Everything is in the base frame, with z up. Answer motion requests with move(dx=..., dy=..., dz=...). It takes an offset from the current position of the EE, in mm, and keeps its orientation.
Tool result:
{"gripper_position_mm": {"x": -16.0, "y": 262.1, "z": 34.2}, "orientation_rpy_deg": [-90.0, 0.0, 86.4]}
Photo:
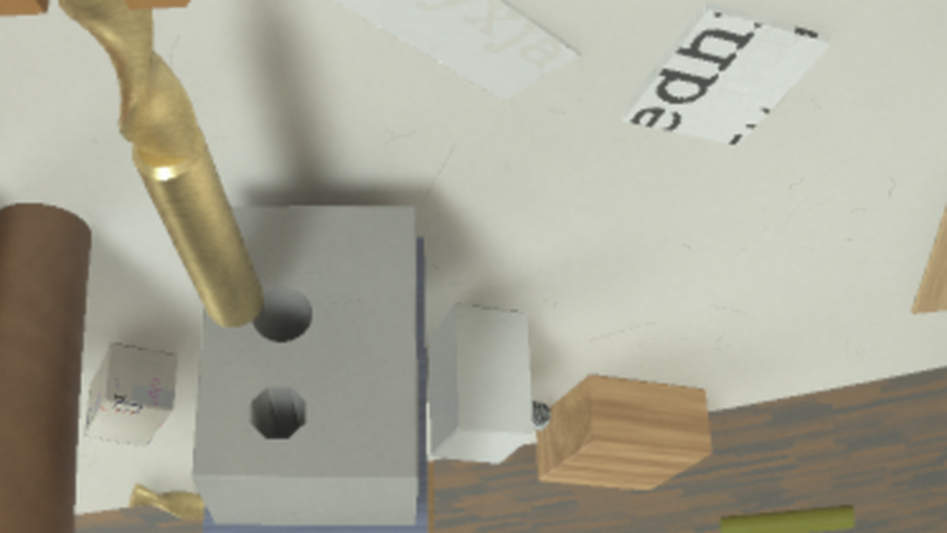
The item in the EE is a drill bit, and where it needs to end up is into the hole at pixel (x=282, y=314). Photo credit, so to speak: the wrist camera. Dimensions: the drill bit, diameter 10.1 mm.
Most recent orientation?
[-90.0, 0.0, 86.4]
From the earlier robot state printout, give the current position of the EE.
{"x": -16.0, "y": 262.1, "z": 34.2}
